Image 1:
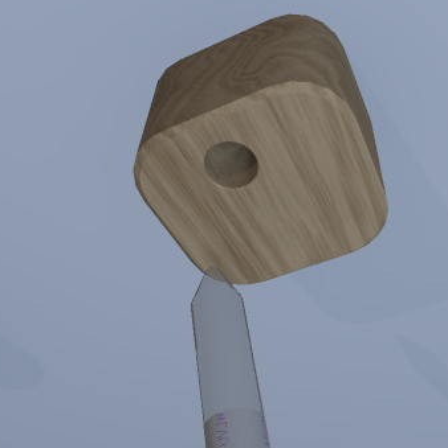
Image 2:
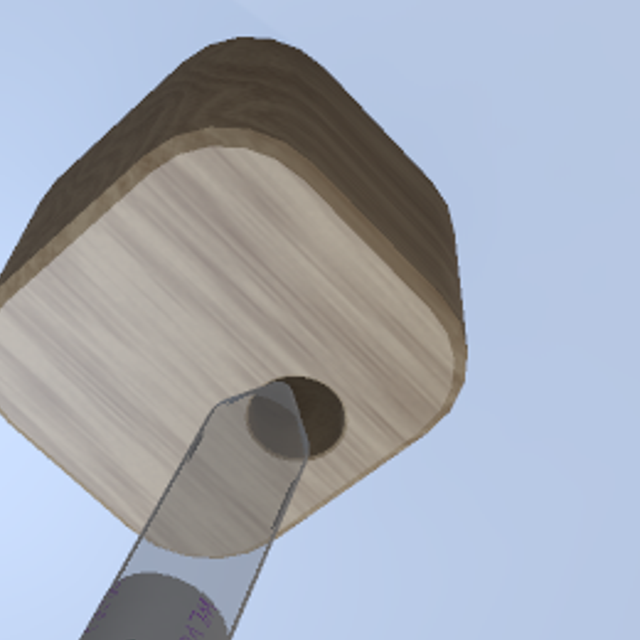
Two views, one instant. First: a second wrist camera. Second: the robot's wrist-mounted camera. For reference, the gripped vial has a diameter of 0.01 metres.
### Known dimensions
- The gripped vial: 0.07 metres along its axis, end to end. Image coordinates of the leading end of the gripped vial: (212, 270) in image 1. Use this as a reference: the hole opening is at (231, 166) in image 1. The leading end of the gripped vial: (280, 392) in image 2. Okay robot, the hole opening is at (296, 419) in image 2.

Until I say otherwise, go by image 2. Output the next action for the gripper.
Tilt the gripped vial's back end 11° right, pivoting on its tip. Shift the gripped vial 2 mm right and 14 mm away from the camera. Then push it straight in.
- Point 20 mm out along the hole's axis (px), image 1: (224, 229)
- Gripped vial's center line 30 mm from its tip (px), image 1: (230, 398)
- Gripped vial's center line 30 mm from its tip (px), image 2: (184, 585)
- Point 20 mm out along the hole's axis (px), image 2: (285, 528)
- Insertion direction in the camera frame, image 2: [0.11, -0.48, 0.87]
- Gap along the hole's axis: 17 mm
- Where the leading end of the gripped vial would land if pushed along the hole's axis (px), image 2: (290, 311)
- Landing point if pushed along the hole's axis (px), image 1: (218, 218)

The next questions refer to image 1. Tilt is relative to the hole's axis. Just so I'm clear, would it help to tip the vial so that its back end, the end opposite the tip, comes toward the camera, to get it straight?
Yes

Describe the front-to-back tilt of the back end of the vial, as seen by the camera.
Leaning away from the camera
